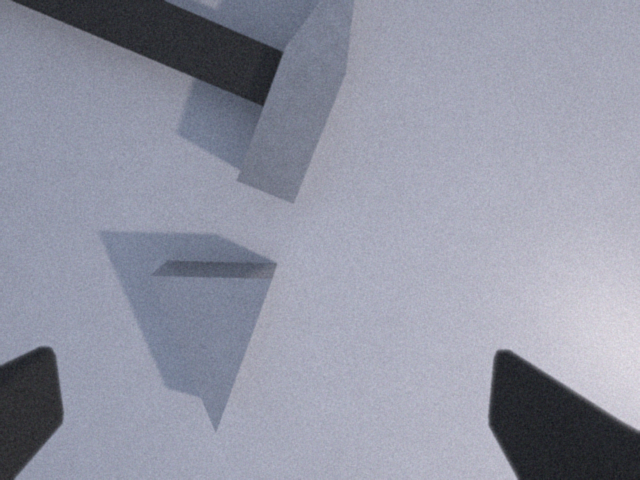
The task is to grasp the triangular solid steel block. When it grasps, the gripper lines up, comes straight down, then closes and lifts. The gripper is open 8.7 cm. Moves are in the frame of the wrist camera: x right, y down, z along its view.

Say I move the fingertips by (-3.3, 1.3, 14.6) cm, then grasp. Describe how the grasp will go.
It's held firmly, and lifts cleanly.

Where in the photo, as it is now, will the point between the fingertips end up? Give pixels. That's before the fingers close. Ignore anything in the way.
(236, 325)

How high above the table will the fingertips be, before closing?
0.6 cm
